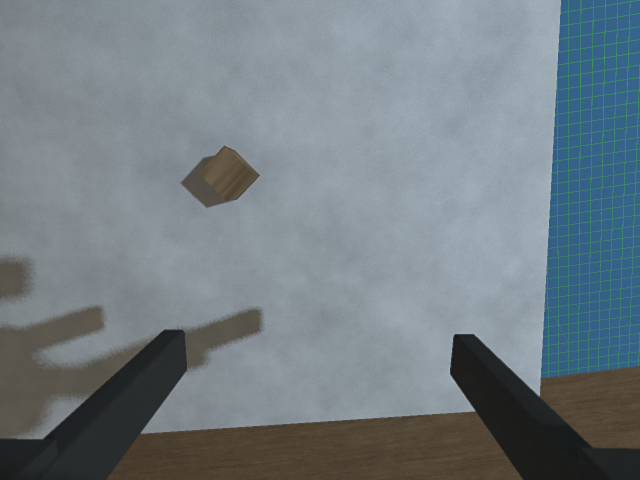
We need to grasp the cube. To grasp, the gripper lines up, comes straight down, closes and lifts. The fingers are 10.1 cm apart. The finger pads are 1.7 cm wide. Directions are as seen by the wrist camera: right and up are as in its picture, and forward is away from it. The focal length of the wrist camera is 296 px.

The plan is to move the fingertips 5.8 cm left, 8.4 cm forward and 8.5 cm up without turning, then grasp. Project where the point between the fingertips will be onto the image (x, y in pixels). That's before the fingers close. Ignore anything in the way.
(232, 176)

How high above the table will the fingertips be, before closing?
1.9 cm

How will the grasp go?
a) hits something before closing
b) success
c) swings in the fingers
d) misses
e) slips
b

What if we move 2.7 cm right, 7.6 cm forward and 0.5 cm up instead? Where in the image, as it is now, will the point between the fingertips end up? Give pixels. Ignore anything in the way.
(361, 300)

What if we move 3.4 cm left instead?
(230, 352)

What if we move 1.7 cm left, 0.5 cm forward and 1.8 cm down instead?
(276, 393)

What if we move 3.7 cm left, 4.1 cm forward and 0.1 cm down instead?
(247, 324)

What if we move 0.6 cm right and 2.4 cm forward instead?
(330, 333)

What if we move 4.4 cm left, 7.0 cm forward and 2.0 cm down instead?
(248, 341)

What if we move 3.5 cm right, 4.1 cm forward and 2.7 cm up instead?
(387, 271)

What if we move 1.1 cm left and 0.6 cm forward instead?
(291, 347)
